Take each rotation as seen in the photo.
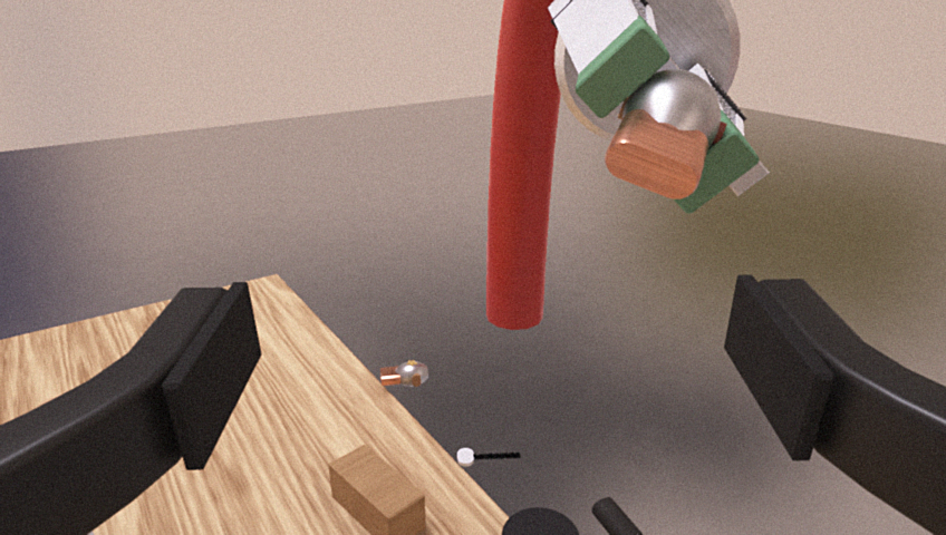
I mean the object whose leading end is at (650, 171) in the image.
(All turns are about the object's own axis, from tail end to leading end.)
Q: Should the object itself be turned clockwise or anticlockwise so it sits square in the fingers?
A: Clockwise

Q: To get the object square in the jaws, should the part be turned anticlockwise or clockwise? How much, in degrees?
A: 29° clockwise
